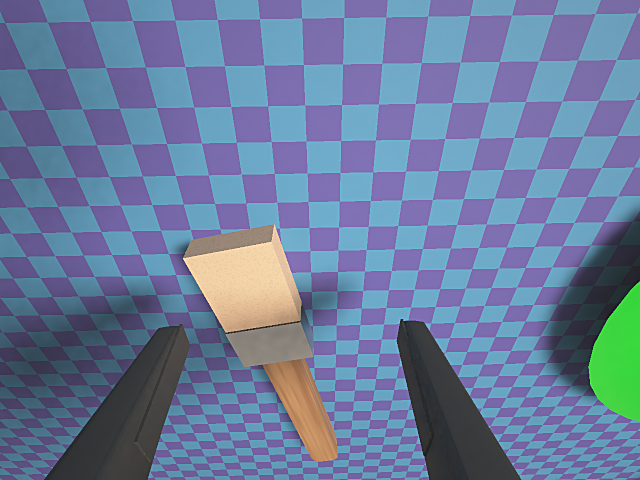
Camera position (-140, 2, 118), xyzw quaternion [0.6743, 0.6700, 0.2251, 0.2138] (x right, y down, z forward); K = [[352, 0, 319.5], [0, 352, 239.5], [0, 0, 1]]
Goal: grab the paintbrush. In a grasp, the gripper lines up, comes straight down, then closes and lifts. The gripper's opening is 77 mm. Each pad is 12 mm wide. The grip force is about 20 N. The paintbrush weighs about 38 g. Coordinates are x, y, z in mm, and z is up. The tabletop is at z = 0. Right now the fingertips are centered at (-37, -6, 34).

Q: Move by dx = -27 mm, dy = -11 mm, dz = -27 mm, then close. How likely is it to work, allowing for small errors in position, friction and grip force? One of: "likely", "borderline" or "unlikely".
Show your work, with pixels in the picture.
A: Open fingertips: (162, 231) and (364, 227)
Their height above the table: 7 mm
Way in: clear.
The fingers overlap it by 5 mm from their tips.
They only catch its edge, so the first finger pushes it aside.
Answer: unlikely

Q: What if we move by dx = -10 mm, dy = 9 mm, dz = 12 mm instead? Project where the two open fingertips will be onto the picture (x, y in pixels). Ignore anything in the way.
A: (197, 344) and (437, 339)

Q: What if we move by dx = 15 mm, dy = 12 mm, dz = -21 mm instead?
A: (236, 318) and (412, 314)

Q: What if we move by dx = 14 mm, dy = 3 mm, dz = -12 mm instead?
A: (210, 333) and (396, 329)

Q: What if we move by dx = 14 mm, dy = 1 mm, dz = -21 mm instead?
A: (210, 316) and (387, 312)
